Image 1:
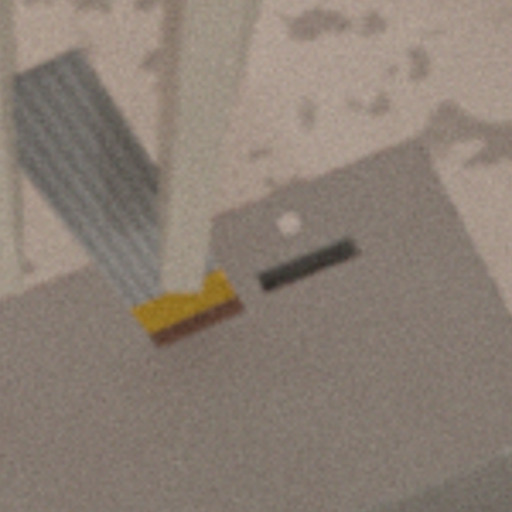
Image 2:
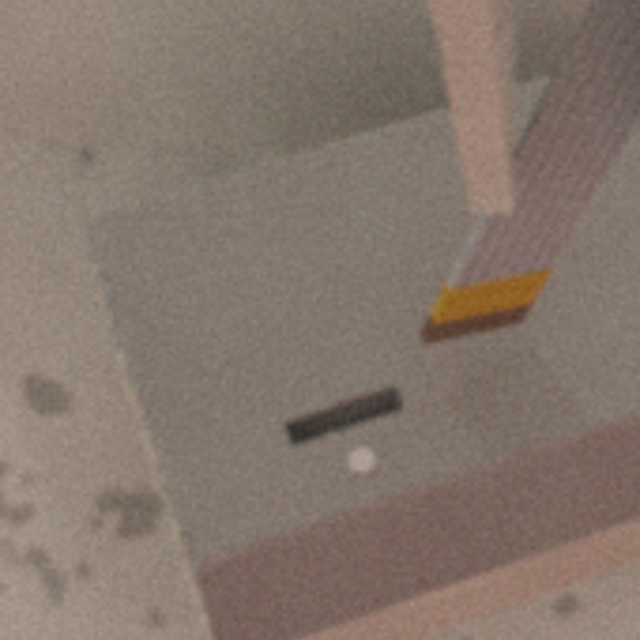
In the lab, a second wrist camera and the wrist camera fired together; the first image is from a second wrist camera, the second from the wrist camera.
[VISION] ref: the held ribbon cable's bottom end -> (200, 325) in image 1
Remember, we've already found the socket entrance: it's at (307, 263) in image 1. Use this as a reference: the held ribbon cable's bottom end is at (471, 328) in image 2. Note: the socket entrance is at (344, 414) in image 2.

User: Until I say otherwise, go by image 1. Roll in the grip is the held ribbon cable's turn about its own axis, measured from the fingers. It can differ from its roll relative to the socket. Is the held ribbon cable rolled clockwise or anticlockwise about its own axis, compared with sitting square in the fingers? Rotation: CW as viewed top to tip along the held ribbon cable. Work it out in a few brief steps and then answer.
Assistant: Across its tip, its midline runs from (157, 344) to (243, 306)
Square in the fingers, that would run from (154, 330) to (246, 320)
So it's rolled about 19° anticlockwise
=> anticlockwise

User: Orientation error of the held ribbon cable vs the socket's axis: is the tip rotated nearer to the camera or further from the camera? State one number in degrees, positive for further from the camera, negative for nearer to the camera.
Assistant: 2

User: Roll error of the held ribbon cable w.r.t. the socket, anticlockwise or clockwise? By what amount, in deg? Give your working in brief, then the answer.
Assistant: Across its tip, its midline runs from (157, 344) to (243, 306)
Matched to the socket, that would run from (158, 345) to (242, 304)
So it's rolled about 2° clockwise
=> clockwise, 2°

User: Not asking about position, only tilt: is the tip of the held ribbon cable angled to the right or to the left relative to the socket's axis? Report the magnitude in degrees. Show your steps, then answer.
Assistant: Tip at (200, 325)
50 mm back along its center line: (26, 78)
If it were straight, that would be at (172, 37)
The difference has a component of 147.3 px to the left
At about 15.1 px/mm, that's 147.3 / 15.1 = 9.8 mm
Its top leans asin(9.8 / 50) = 11° that way, so its tip points to the right
=> right, 11°

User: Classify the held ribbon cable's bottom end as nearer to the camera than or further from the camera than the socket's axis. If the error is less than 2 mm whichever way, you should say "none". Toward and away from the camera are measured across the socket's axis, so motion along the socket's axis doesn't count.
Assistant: nearer
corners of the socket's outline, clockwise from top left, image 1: (255, 272), (350, 235), (359, 253), (264, 291)
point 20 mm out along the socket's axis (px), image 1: (309, 162)
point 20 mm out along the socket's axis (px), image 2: (338, 316)
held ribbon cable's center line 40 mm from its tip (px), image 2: (610, 75)
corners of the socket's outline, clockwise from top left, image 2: (283, 421), (396, 384), (405, 407), (292, 445)
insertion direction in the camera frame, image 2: [-0.06, 0.43, 0.90]
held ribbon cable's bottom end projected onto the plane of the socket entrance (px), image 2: (470, 339)
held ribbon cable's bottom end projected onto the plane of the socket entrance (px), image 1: (201, 334)

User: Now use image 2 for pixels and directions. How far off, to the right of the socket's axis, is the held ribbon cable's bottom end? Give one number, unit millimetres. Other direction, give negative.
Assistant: 9.8
